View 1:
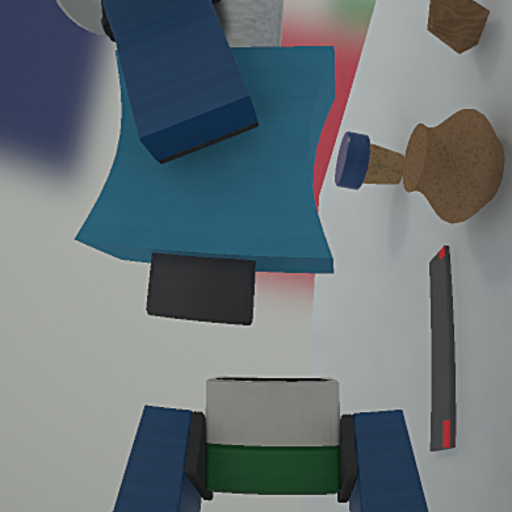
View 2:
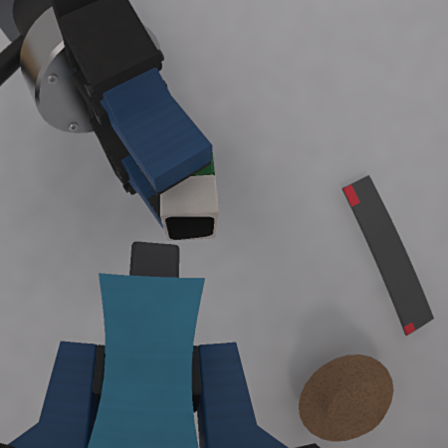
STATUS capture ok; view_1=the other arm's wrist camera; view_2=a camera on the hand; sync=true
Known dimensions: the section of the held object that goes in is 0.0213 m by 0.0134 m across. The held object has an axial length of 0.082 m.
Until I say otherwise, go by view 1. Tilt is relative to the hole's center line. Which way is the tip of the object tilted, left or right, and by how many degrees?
Left, 2 degrees

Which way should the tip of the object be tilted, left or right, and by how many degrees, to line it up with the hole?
Right, 2 degrees

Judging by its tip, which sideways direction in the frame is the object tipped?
Left

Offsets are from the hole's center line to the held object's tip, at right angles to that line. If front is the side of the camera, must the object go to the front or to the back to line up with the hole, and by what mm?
To the back, 9 mm.

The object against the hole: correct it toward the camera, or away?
away

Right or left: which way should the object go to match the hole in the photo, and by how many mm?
Right, 15 mm

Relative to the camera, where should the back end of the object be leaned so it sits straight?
Away from the camera

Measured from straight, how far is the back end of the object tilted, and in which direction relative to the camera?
3°, toward the camera

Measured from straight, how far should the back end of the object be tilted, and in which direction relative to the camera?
3°, away from the camera
